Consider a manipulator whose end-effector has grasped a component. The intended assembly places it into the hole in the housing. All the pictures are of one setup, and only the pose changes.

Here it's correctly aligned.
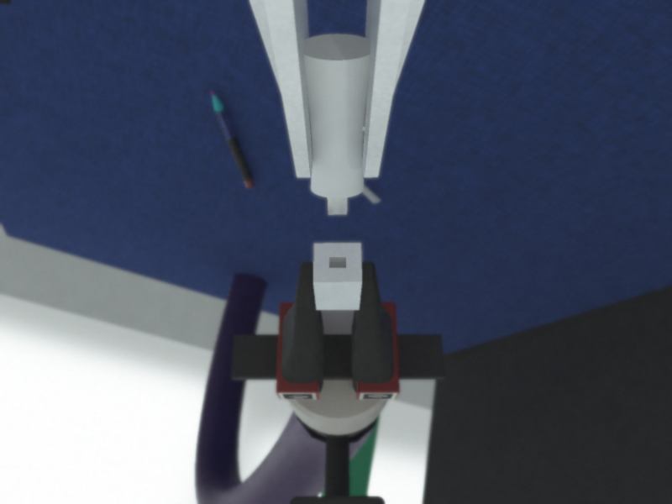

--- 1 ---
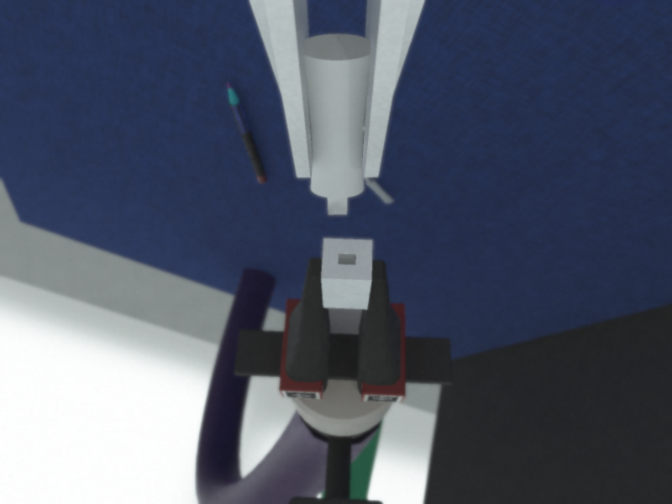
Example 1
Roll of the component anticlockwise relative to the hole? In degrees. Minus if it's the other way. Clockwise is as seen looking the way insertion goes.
3
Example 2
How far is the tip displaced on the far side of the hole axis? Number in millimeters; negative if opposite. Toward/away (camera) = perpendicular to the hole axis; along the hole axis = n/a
1.0
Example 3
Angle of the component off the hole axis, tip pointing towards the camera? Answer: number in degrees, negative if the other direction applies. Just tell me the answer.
0
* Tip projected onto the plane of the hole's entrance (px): (337, 254)
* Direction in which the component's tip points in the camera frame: [0.00, 0.41, 0.91]

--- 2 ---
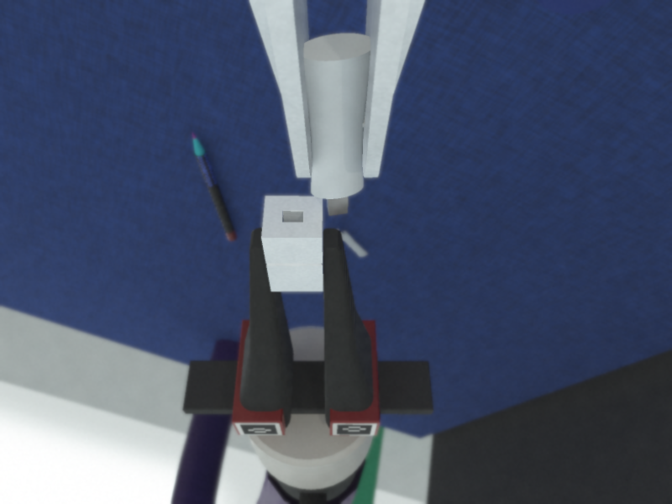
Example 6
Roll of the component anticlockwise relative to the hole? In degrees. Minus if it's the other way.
9
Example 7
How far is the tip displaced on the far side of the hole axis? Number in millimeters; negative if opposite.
1.1
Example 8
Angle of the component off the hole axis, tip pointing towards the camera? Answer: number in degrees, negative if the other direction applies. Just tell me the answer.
-9
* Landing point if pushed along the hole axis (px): (337, 210)
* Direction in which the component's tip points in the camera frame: [0.00, 0.41, 0.91]
